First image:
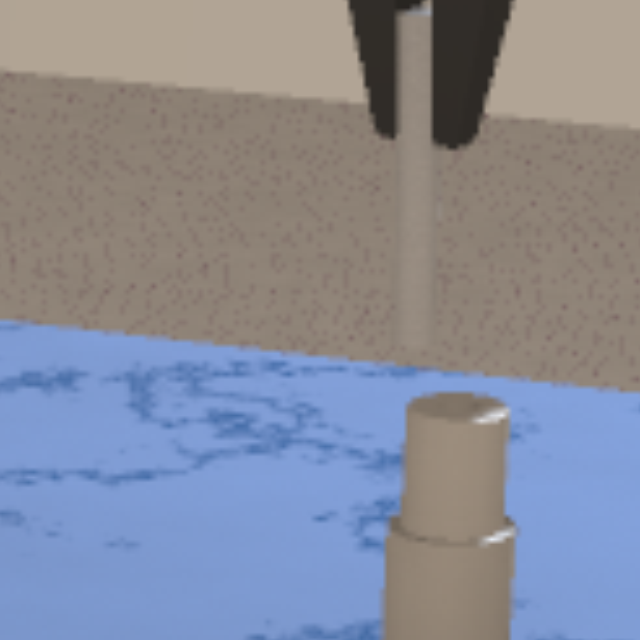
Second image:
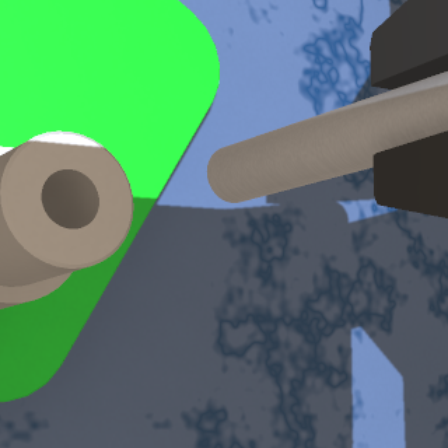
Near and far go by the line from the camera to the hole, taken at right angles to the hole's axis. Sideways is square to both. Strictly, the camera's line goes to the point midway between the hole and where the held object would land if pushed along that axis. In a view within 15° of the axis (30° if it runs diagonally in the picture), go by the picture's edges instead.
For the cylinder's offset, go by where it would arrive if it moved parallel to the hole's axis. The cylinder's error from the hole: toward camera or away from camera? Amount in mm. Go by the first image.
Toward camera, 11.1 mm.

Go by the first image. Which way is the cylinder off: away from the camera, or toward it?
toward

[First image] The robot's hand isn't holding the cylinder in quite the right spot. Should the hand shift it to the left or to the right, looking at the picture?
It should shift it to the right.
